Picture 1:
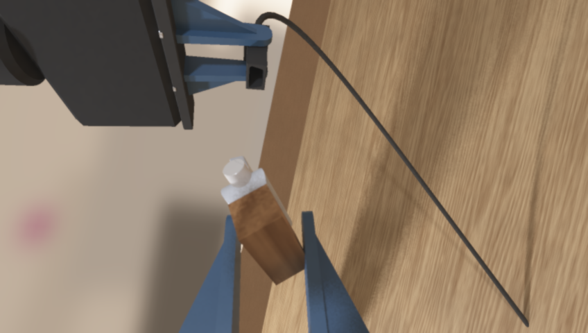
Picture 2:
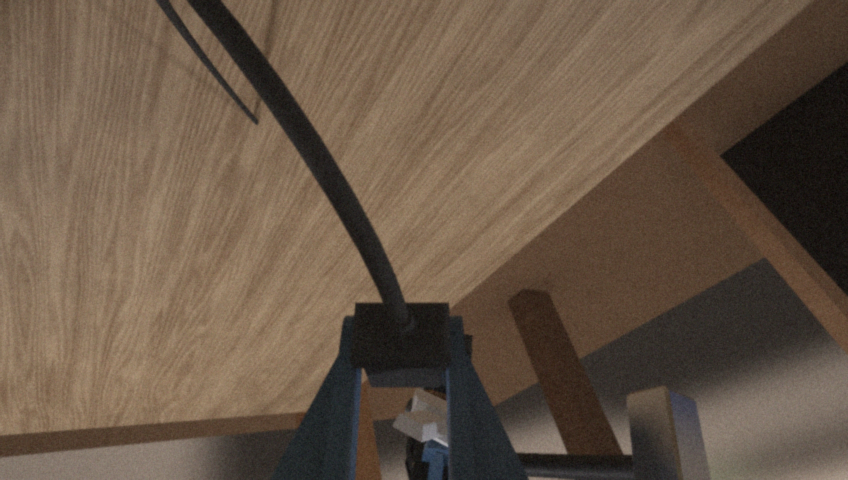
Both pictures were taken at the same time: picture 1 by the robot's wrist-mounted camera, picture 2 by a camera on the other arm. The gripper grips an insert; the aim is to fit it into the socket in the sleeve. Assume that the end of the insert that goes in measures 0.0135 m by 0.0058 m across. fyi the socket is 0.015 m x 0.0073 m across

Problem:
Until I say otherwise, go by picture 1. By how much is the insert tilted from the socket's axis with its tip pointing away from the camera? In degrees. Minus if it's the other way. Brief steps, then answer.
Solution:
If it were straight, the insert would be seen about 62° from end-on
It's seen about 36° from end-on
Its back end leans 62 - 36 = 26° towards the camera, so its tip points away from the camera
Answer: 26
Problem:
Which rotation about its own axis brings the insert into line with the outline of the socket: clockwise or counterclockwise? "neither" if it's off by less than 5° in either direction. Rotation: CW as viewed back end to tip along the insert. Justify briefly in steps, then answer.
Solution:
Across its tip, its midline runs from (236, 169) to (248, 163)
Matched to the socket, that would run from (235, 167) to (248, 165)
So it's rolled about 24° counterclockwise
Answer: Clockwise
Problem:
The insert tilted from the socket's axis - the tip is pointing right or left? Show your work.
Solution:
Tip at (242, 166)
30 mm back along its center line: (262, 213)
If it were straight, that would be at (240, 236)
The difference has a component of 20.9 px right
At about 2.78 px/mm, that's 20.9 / 2.78 = 7.5 mm
Its back end leans asin(7.5 / 30) = 14° that way, so its tip points left
Answer: Left
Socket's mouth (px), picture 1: (256, 77)
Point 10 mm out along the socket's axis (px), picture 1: (256, 92)
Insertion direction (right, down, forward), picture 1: [-0.06, -0.88, 0.47]
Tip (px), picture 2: (408, 426)
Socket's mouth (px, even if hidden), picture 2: (406, 368)
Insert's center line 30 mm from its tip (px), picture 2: (443, 419)
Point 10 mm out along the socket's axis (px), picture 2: (407, 378)
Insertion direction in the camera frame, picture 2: [0.00, -0.54, -0.84]
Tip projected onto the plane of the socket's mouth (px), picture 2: (403, 391)
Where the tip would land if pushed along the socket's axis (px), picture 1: (244, 77)
